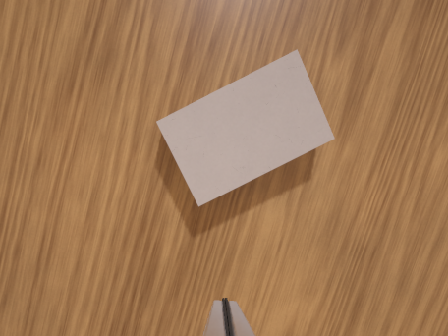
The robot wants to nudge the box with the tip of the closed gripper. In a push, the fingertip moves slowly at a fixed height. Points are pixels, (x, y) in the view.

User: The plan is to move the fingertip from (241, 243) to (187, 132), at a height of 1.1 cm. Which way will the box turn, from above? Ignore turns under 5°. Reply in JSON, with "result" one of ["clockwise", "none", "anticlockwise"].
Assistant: {"result": "clockwise"}
